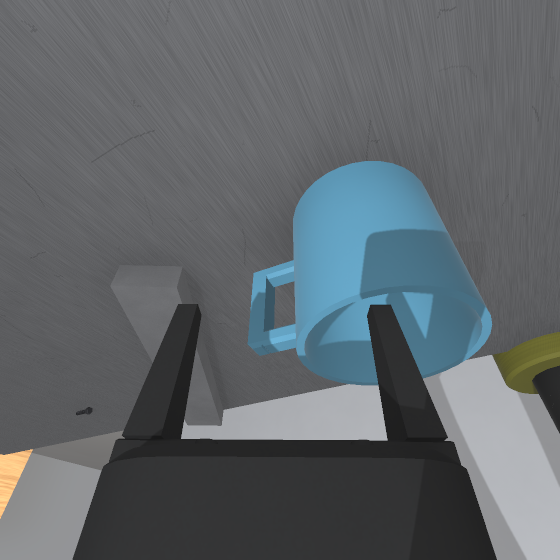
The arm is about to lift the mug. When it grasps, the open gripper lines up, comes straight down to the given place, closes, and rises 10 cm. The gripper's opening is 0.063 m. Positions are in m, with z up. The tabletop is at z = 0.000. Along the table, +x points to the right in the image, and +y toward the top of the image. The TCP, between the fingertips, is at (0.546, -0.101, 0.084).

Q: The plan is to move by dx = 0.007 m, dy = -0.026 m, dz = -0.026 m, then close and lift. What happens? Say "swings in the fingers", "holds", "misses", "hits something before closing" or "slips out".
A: holds

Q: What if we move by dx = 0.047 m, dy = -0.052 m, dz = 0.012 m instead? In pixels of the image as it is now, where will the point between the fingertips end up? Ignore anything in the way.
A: (384, 397)

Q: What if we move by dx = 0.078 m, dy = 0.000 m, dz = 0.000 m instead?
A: (494, 310)

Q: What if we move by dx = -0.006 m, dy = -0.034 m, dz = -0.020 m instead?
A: (271, 318)

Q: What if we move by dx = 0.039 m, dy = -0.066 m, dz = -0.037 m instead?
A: (348, 326)
